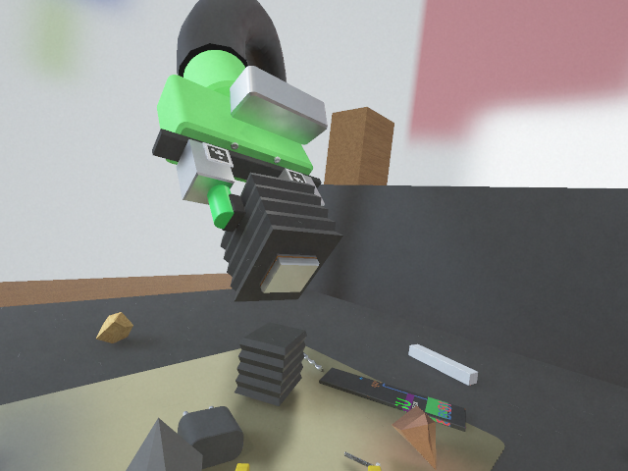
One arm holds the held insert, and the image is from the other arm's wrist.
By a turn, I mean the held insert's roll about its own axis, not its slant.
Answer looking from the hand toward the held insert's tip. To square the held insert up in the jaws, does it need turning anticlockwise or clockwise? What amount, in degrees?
7° anticlockwise

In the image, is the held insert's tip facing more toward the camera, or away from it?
Toward

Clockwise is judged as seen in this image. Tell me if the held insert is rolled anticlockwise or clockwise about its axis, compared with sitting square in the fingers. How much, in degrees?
7° anticlockwise

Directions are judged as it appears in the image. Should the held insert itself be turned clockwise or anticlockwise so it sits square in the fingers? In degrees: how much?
7° clockwise
